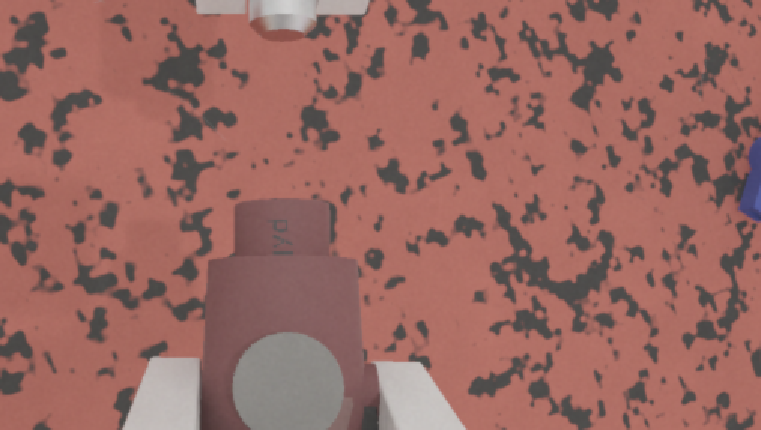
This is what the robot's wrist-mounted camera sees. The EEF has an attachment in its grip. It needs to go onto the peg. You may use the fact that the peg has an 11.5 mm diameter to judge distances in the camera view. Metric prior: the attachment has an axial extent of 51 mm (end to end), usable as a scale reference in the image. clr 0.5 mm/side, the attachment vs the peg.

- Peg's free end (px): [282, 35]
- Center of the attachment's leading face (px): [281, 204]
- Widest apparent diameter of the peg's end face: 44 px
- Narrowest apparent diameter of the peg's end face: 13 px
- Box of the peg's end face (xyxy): [260, 28, 305, 41]
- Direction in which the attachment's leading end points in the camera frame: [0.00, -1.00, 0.10]
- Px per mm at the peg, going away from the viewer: 1.7
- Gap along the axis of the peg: 0.0294 m
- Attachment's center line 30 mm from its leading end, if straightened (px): [281, 387]
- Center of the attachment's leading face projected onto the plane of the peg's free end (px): [282, 31]
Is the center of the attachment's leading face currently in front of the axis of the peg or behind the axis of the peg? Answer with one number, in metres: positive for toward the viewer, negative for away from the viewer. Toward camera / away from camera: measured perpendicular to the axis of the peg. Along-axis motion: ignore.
0.0023
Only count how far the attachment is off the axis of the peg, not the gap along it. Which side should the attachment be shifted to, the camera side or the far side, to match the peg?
The far side, 2.3 mm.
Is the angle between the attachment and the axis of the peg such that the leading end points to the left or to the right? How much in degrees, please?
Left, 1°
